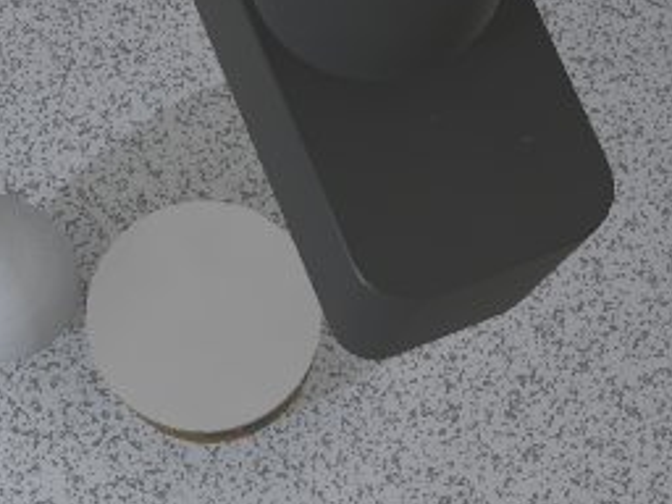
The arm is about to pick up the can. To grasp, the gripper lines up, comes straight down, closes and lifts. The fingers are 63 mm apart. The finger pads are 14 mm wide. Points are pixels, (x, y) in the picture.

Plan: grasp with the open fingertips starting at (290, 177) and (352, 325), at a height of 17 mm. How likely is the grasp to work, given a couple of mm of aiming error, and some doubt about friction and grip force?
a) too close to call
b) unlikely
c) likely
b
